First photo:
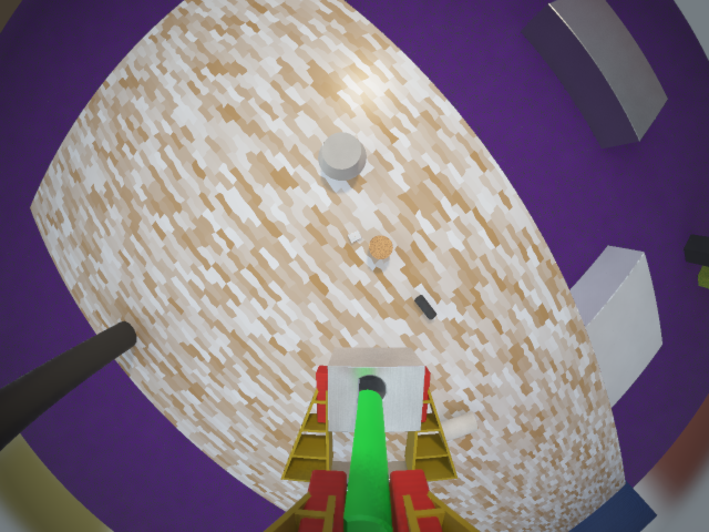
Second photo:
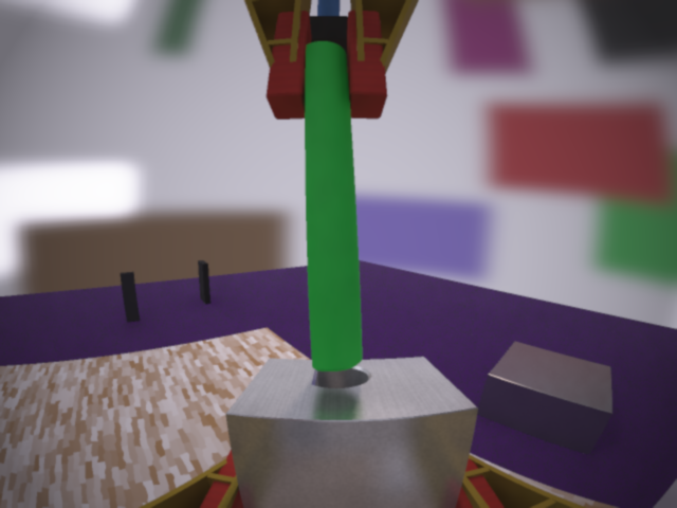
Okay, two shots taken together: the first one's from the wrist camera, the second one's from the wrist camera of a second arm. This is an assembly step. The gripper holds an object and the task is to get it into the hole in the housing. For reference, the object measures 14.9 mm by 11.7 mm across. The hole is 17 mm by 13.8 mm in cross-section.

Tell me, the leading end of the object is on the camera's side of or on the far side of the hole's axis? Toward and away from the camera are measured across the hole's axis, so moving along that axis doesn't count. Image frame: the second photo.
camera's side
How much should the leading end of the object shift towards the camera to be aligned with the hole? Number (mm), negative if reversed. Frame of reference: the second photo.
-4.3
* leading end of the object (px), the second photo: (332, 362)
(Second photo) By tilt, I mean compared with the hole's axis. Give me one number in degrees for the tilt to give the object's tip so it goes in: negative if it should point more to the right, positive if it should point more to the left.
+2°
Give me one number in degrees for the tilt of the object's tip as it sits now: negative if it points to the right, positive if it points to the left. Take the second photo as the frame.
-2°
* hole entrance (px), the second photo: (336, 374)
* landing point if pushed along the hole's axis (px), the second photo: (332, 380)
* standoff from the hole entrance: 4.9 mm
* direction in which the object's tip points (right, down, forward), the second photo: [0.04, 1.00, -0.06]
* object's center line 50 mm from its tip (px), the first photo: (365, 458)
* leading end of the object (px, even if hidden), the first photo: (367, 402)
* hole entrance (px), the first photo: (369, 391)
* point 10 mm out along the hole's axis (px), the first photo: (370, 398)
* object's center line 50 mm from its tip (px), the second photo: (324, 162)
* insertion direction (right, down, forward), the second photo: [0.00, 1.00, -0.06]
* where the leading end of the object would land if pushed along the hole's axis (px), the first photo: (367, 398)
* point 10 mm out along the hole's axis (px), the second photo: (336, 339)
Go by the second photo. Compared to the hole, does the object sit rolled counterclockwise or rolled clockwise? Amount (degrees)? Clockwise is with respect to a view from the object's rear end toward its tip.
0°
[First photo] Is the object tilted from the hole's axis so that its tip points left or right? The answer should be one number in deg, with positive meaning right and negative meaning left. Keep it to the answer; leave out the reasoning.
2
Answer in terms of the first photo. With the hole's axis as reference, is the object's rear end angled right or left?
left
